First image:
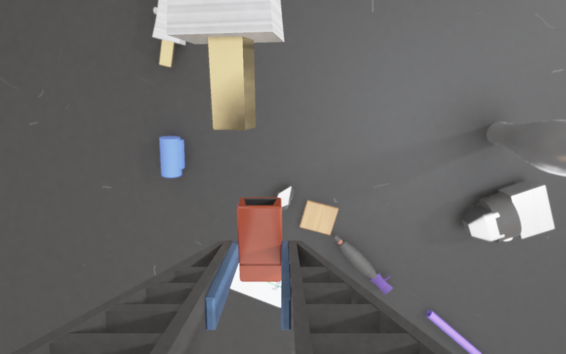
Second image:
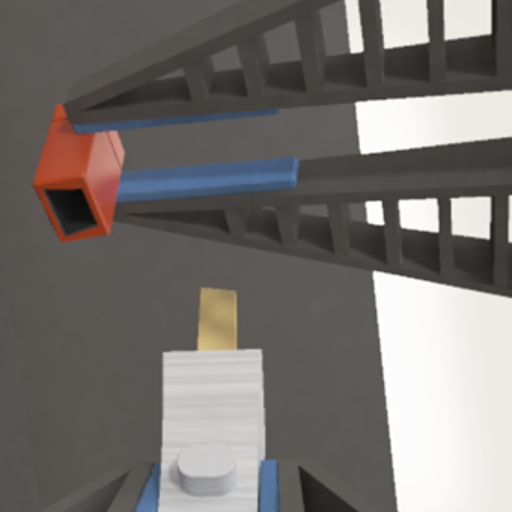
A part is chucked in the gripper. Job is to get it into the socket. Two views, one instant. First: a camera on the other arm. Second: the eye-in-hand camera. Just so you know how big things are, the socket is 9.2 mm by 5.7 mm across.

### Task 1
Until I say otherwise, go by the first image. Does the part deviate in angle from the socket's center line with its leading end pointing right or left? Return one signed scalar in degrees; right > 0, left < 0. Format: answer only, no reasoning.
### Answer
0

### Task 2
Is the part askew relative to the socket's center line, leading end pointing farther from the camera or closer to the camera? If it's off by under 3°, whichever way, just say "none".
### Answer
none

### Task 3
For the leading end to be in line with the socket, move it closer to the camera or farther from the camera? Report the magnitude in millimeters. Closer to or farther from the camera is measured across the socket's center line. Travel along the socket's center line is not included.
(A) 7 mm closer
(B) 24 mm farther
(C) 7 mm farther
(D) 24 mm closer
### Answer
B

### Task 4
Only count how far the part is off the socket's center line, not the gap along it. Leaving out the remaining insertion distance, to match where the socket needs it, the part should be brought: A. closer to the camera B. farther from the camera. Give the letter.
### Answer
B

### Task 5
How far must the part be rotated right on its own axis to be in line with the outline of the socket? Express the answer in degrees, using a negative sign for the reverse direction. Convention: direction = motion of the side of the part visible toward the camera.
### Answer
+10

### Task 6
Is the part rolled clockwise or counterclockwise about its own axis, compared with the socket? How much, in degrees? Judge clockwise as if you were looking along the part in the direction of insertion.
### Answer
10° clockwise

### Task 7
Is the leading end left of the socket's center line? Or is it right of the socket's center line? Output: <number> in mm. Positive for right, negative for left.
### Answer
-6

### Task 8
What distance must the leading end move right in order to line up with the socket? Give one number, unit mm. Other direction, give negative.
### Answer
+6
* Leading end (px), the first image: [232, 128]
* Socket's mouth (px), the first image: [260, 201]
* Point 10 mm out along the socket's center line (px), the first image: [259, 168]
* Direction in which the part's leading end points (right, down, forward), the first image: [0.00, 0.97, 0.26]
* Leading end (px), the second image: [220, 307]
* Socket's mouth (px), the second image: [72, 210]
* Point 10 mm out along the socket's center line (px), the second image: [62, 251]
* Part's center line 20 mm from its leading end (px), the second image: [217, 423]
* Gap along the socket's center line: 24 mm
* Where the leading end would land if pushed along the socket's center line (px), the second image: [223, 201]
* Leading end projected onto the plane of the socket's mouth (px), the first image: [237, 238]

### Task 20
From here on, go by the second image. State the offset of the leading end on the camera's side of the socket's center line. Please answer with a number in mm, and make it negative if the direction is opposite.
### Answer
+6

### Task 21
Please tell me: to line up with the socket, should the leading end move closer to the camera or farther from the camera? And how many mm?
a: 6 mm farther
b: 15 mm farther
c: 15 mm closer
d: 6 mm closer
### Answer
a

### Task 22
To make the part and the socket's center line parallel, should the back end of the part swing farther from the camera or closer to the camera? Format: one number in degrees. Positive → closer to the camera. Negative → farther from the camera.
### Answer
0
